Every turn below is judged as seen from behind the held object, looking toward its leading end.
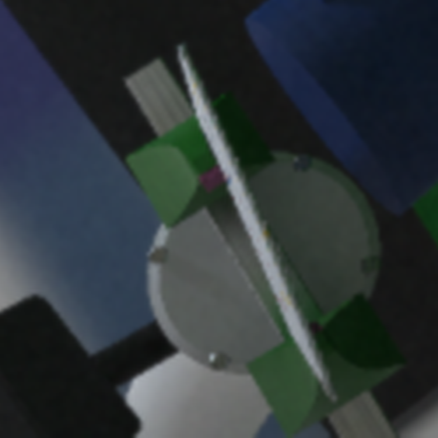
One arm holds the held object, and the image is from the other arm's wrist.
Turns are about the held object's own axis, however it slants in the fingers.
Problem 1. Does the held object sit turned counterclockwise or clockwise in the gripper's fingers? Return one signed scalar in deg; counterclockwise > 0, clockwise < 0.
7
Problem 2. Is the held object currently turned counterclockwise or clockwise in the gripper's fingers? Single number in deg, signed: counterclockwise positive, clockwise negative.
7
